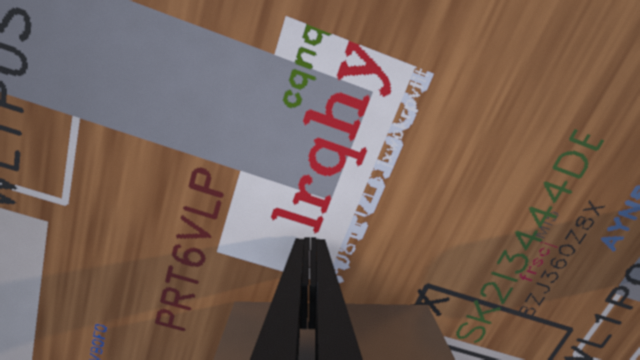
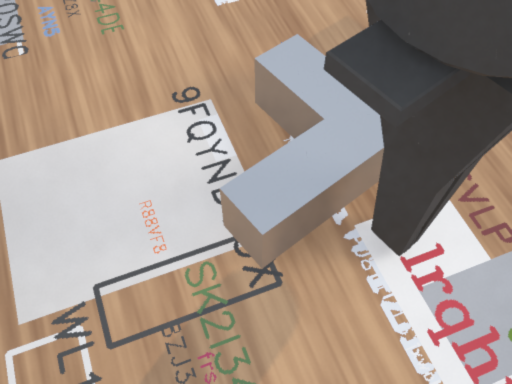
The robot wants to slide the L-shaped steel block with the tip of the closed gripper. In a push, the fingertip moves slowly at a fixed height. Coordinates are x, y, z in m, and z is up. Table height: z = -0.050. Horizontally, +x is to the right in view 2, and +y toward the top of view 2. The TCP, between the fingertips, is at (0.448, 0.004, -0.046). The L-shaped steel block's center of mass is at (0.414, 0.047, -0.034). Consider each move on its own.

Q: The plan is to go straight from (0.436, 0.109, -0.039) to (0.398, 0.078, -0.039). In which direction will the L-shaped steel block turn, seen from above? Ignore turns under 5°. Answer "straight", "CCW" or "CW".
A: CCW

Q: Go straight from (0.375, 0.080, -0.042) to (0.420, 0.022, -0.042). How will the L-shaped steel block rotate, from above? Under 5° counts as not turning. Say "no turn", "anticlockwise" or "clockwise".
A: anticlockwise

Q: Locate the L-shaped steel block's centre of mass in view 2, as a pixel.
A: (313, 145)

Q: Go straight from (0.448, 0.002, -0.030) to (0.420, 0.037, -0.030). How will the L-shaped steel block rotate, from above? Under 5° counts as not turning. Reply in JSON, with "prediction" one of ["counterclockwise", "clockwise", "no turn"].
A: {"prediction": "no turn"}

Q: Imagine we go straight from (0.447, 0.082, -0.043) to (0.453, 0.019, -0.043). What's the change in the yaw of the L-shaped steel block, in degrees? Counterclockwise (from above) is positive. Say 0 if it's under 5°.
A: -21

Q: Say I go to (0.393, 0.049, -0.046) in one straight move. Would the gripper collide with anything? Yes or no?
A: Yes

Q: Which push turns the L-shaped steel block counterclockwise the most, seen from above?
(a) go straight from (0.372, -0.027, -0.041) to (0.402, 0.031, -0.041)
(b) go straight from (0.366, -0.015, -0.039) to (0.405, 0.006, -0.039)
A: (b)

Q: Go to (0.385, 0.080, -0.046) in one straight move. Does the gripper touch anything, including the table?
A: Yes.

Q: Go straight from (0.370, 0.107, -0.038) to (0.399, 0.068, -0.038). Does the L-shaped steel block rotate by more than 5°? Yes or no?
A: No

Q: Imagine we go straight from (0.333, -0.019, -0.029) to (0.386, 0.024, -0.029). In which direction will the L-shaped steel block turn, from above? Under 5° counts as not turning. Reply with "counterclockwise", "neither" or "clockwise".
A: neither

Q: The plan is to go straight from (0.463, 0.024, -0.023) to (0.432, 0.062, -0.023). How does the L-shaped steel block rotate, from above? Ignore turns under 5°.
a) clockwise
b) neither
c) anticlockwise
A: c

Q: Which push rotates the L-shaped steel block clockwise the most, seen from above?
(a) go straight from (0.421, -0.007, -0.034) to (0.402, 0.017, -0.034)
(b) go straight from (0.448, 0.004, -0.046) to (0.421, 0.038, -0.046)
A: (a)
